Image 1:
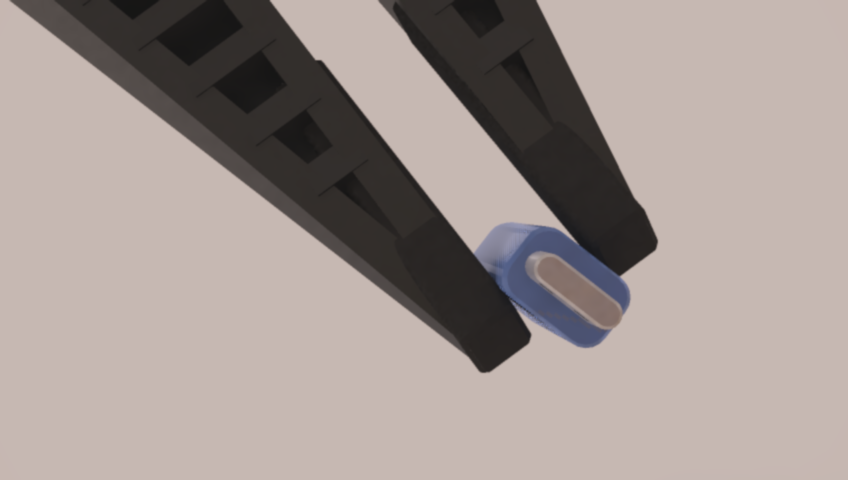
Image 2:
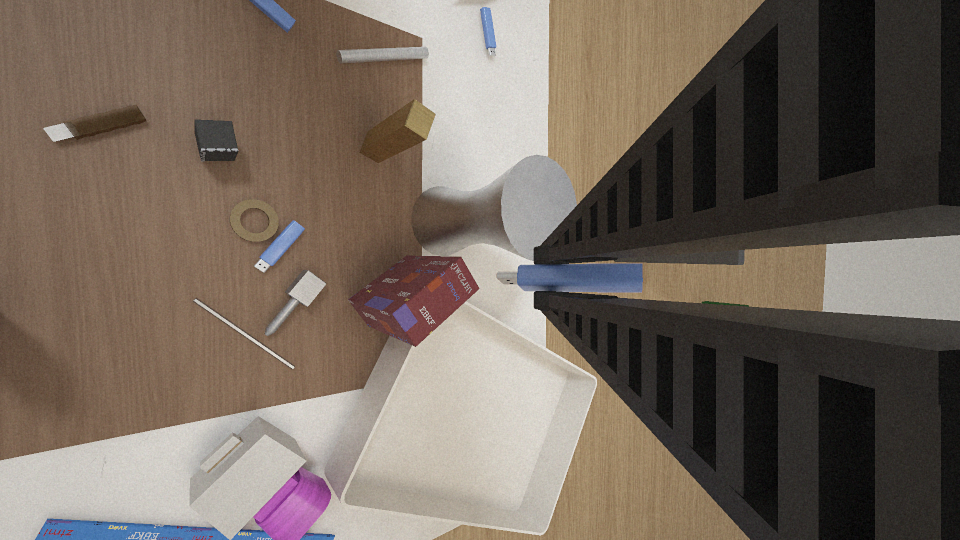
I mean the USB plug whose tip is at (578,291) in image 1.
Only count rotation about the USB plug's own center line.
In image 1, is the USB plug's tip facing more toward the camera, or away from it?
toward
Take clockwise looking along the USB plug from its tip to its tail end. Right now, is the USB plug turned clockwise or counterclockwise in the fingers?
counterclockwise
